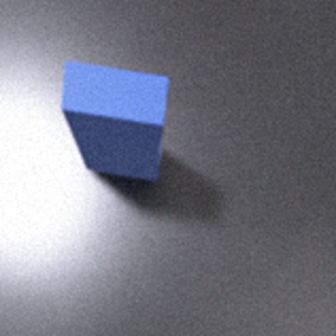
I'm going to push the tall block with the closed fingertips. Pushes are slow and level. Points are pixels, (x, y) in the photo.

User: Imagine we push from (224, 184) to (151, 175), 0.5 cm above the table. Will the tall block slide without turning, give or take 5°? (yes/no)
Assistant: no
